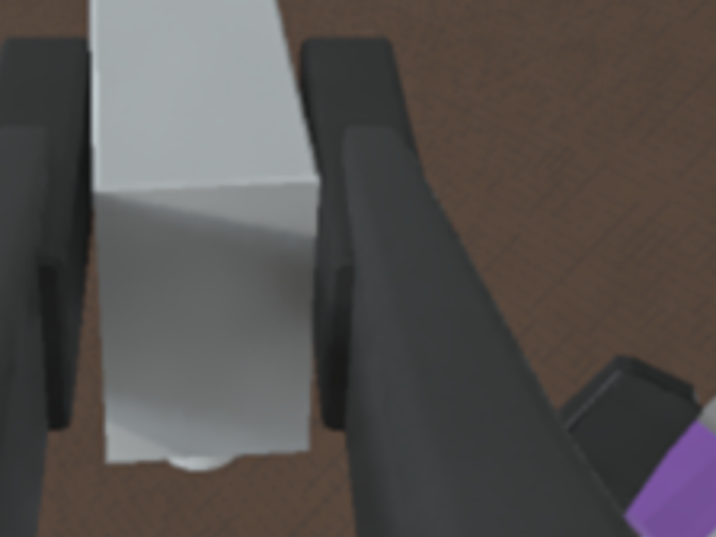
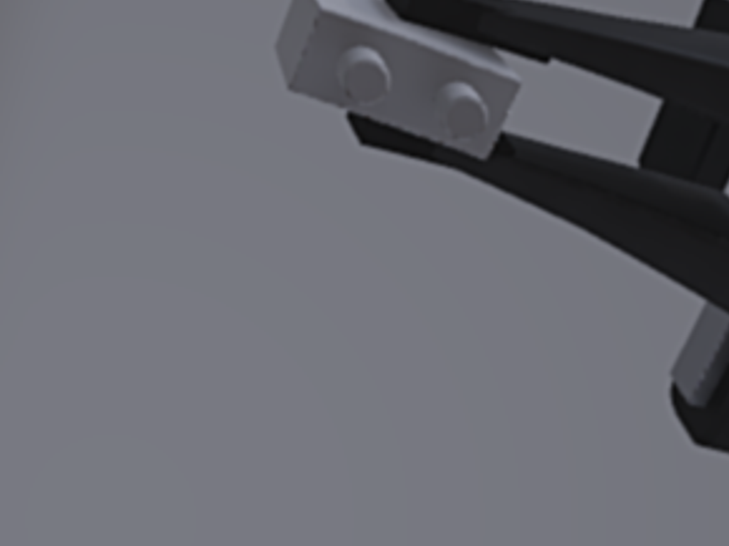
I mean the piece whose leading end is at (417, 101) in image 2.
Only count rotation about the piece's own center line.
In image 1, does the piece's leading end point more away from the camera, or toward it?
away
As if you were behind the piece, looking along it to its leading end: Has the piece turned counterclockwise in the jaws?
yes
